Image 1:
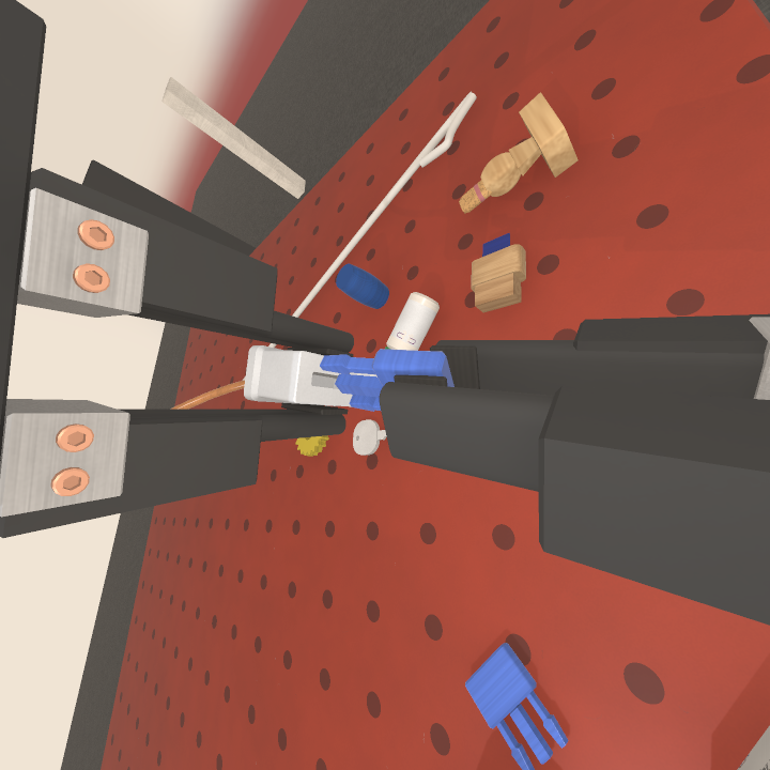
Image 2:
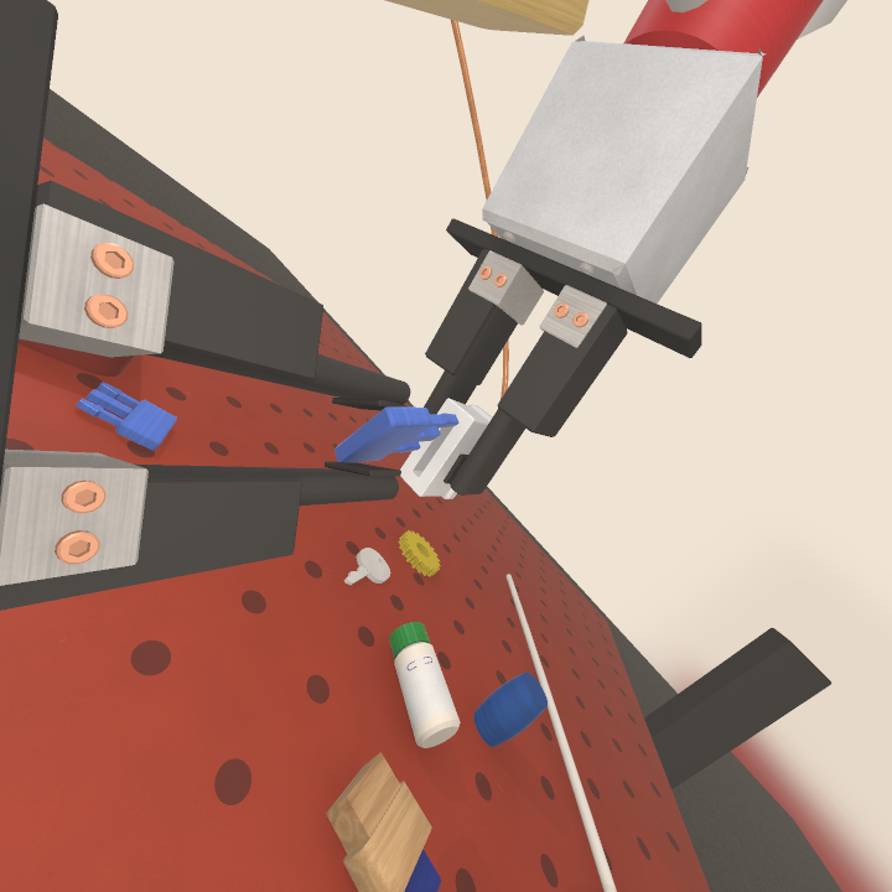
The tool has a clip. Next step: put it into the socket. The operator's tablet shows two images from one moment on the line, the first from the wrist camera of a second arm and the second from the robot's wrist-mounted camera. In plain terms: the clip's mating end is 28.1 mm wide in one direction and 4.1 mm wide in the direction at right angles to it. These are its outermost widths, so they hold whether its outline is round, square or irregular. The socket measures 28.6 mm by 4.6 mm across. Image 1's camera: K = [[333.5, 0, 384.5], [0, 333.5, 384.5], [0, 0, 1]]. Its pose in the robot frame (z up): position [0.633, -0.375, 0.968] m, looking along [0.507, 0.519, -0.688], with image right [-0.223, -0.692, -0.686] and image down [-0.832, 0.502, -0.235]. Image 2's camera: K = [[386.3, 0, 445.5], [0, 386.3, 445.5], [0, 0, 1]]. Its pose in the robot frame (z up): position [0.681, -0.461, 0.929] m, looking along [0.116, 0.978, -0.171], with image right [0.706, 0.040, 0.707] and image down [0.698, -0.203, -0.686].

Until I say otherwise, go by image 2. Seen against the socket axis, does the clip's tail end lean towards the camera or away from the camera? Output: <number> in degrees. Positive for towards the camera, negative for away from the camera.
-5
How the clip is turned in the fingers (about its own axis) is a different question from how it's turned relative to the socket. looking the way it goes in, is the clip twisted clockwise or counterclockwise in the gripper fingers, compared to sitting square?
counterclockwise
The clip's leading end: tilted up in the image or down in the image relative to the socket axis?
Up
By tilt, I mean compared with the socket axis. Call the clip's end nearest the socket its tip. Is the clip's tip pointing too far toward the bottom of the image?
No
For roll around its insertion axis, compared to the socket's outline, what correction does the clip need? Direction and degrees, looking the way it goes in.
Counterclockwise 29°
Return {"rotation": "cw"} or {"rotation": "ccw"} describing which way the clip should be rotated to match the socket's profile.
{"rotation": "ccw"}
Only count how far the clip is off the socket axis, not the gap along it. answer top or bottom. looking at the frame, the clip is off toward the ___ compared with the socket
top
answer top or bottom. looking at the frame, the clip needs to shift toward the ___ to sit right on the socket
bottom
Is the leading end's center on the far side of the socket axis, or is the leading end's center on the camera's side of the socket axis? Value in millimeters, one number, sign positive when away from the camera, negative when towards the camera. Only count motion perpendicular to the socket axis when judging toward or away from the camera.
-2.6
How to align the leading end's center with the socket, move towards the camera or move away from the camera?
Away
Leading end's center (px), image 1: (339, 383)
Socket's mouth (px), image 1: (342, 383)
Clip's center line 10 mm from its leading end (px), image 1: (366, 386)
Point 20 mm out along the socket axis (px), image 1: (388, 387)
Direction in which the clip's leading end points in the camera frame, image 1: [-0.91, -0.09, 0.42]
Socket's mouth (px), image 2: (433, 447)
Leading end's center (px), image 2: (435, 433)
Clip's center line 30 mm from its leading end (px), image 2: (378, 436)
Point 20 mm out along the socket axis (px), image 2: (403, 442)
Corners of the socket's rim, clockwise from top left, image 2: (448, 416), (456, 422), (418, 478), (412, 471)
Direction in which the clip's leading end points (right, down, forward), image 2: [0.62, -0.07, 0.78]
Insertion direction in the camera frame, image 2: [0.53, 0.10, 0.84]
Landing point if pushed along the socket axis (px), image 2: (441, 434)
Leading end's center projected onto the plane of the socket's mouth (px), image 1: (329, 382)
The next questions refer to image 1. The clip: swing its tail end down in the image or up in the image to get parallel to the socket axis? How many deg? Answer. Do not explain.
0°
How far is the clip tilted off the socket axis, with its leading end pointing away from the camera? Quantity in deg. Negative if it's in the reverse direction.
-12
